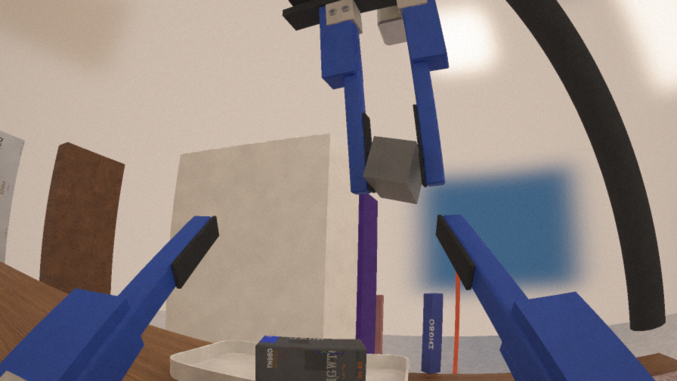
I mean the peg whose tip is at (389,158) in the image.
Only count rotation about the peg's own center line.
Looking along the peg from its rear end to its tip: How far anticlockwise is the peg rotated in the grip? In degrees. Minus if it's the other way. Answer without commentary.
16.4
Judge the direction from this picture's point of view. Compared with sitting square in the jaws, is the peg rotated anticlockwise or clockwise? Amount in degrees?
Clockwise, 16.4°
